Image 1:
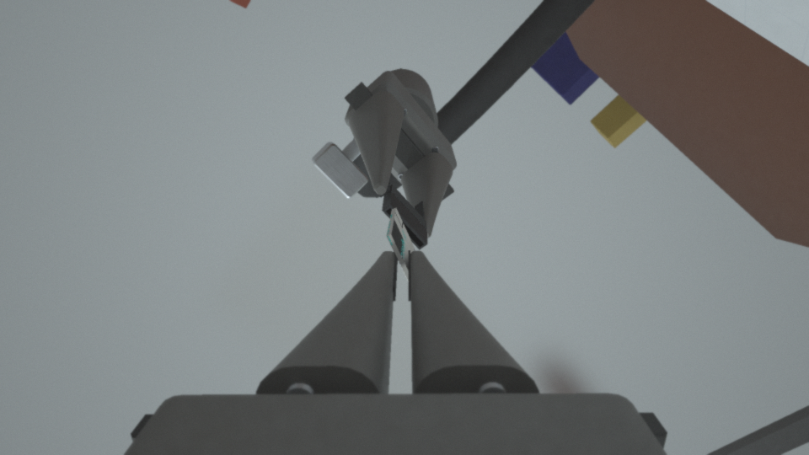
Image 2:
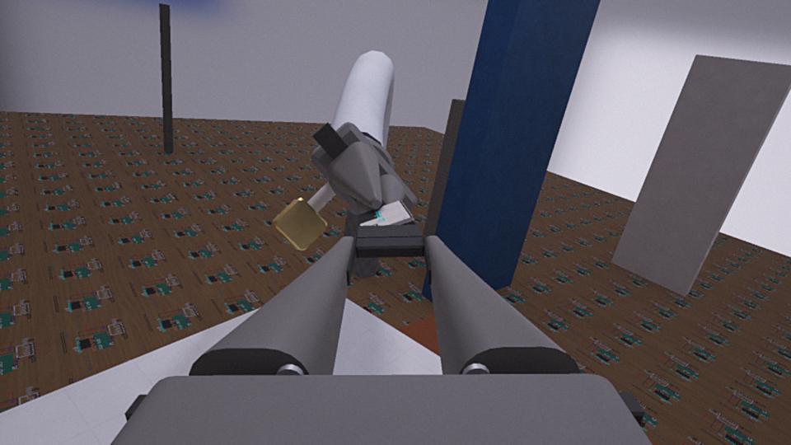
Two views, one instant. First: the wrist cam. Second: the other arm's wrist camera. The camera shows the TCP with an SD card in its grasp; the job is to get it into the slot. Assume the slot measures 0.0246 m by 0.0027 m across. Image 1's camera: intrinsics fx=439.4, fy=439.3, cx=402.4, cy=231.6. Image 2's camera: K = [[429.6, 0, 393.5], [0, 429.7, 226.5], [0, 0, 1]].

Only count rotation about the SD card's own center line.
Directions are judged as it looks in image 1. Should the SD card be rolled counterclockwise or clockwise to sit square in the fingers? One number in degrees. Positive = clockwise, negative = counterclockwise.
22.4
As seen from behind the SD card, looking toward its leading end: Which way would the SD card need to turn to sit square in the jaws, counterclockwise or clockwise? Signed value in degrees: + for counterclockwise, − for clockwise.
-22.4
